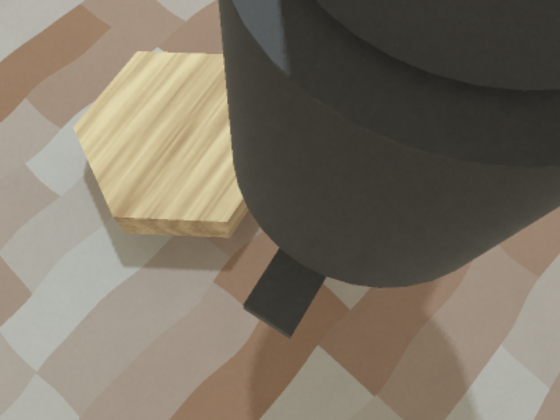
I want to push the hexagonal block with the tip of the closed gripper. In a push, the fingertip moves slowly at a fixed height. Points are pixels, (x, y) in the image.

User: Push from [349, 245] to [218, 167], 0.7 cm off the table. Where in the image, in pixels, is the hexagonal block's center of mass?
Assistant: [182, 142]

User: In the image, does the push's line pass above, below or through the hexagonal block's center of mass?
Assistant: Through it

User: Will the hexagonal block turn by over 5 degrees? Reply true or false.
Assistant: false
